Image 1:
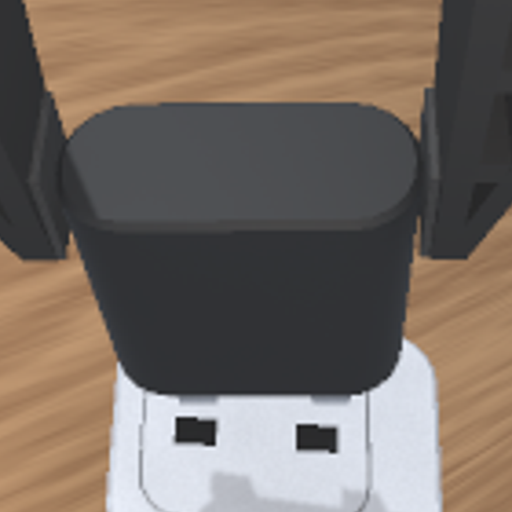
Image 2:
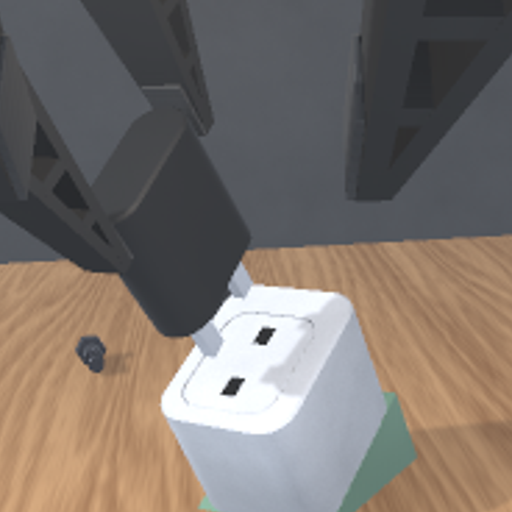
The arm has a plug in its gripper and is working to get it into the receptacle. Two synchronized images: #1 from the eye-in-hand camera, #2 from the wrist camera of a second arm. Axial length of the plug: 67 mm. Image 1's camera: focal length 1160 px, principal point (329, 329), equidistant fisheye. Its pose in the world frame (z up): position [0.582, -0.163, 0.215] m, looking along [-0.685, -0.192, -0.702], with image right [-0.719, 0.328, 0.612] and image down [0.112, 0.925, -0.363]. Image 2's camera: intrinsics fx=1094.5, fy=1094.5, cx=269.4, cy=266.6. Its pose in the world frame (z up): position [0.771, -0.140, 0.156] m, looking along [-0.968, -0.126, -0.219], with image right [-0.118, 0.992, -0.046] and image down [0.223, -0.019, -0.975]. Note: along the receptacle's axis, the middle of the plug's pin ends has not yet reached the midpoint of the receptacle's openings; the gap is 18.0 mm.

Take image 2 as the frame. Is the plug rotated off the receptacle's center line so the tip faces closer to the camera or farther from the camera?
farther
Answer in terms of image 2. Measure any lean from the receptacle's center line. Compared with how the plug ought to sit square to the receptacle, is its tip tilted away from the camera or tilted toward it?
Away from the camera
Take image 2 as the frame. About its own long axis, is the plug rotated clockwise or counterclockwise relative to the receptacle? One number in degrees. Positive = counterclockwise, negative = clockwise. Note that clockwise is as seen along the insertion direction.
0
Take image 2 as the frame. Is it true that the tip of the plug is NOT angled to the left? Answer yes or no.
yes
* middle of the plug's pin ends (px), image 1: (264, 393)
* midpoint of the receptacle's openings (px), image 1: (256, 434)
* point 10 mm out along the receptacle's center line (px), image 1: (261, 413)
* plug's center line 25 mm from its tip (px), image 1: (256, 324)
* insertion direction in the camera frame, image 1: [-0.15, 0.45, 0.88]
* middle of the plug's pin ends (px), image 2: (229, 319)
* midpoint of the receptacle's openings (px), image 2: (248, 360)
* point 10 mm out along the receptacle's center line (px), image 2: (238, 337)
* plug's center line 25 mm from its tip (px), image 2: (196, 265)
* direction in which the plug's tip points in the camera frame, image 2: [0.35, 0.64, 0.68]
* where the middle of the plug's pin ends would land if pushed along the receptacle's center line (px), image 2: (248, 361)
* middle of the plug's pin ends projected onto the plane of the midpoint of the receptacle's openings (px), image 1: (255, 433)
